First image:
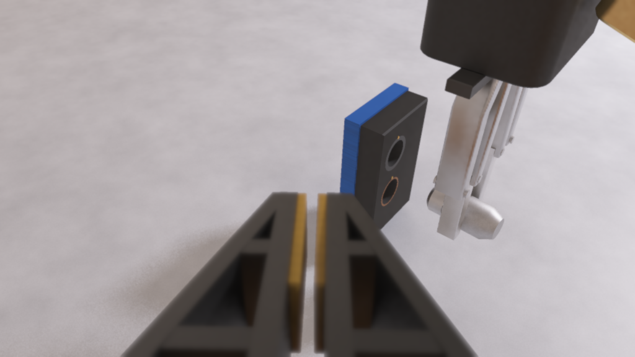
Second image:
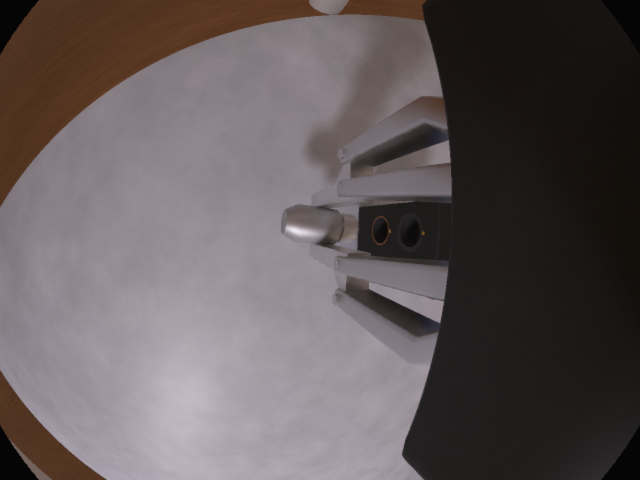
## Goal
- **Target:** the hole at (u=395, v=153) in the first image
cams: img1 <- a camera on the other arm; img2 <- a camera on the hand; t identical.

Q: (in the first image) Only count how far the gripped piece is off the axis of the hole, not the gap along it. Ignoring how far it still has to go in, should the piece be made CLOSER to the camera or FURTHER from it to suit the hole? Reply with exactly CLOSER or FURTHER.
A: CLOSER
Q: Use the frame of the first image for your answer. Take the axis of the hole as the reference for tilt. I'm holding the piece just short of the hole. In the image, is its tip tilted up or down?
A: Up
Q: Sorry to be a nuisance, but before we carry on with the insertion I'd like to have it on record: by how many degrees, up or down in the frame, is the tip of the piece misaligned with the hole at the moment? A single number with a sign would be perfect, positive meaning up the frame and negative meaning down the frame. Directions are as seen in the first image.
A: +2°
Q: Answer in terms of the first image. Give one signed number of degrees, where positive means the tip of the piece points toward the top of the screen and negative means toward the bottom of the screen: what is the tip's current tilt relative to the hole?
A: 2
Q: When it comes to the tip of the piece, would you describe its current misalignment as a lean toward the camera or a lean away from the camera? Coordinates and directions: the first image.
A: Away
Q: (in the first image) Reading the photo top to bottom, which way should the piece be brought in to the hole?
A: Toward the top
